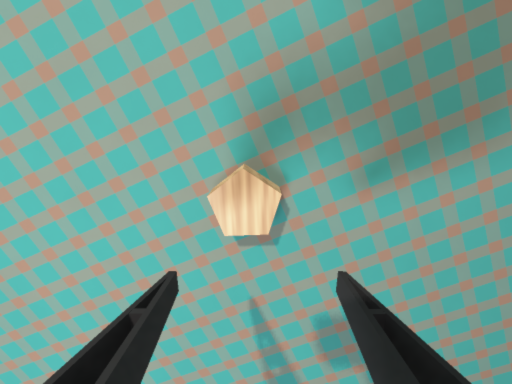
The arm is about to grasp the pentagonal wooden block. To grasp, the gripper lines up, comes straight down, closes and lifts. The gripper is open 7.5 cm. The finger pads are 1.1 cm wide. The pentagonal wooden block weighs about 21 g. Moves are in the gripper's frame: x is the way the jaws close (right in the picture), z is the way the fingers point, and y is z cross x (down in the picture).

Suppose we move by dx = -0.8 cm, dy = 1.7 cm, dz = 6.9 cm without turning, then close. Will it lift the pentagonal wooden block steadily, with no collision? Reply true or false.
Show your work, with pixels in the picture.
Open fingertips: (198, 241) and (294, 241)
Their height above the table: 1.0 cm
Way in: clear.
Between the pads: nothing. They close 0.4 cm to the side of it.
Answer: false
